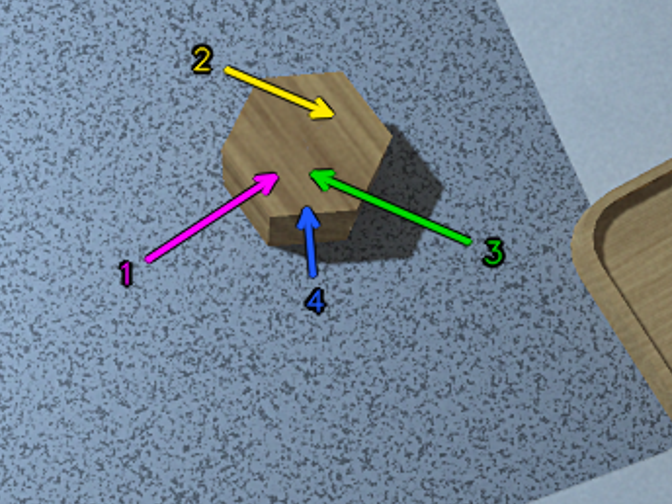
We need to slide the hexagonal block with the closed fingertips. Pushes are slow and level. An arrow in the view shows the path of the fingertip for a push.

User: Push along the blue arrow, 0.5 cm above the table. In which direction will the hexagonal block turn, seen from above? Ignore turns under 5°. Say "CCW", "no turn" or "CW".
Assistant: no turn
